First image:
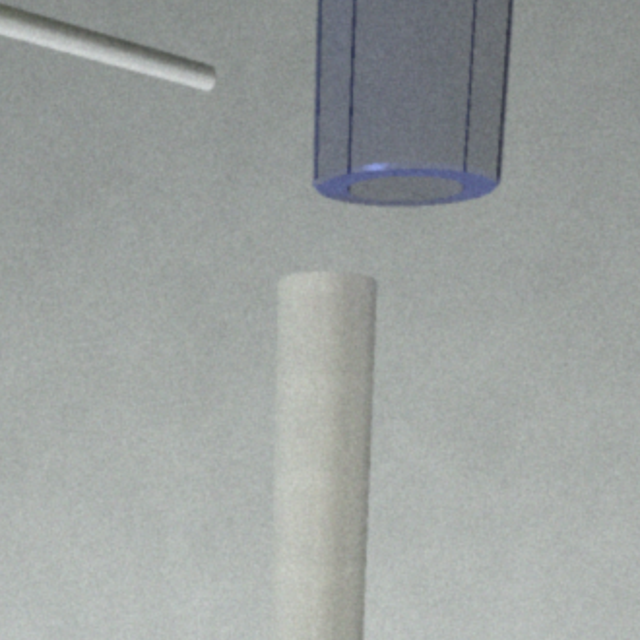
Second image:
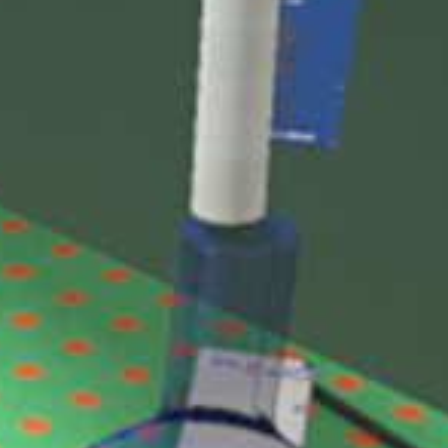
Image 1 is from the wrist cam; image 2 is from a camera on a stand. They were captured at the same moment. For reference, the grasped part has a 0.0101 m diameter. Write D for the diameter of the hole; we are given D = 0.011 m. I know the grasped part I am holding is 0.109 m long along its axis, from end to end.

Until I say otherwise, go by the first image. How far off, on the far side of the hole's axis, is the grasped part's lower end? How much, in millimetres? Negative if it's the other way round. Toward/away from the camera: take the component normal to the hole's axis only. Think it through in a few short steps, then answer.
The first image: tip at x=327, y=282, hole at x=405, y=189
The second image: tip at x=227, y=210, hole at x=240, y=229
Let g be the gap along the axis, d the offset away from the first image's camera, and s the offset to the right in the first image
s ≈ -7.3 mm
In the first image it looks 8.5 mm out along the axis: 0.98 g + 0.19 d + 0.01 s = 8.5
In the second image it looks -2.2 mm across the axis (right is positive): 0.59 d + 0.81 s = -2.2
Solving: g = 7.5 mm, d = 6.3 mm
Answer: 6.3
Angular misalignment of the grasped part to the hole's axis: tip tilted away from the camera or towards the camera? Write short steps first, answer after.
If it were straight, the grasped part would be seen about 84° from end-on
It's seen about 78° from end-on
Its rear end leans 84 - 78 = 6° towards the camera, so its tip points away from the camera
Answer: Away
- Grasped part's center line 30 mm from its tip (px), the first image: x=318, y=574
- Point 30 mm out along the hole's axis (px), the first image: x=390, y=510
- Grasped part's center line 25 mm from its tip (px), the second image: x=238, y=43
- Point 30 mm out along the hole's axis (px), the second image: x=265, y=41
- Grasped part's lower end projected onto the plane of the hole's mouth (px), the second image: x=221, y=256
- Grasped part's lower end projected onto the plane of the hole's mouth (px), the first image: x=329, y=202
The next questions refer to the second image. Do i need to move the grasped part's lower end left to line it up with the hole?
No
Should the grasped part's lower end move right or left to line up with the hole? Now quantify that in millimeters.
Right, 2.2 mm
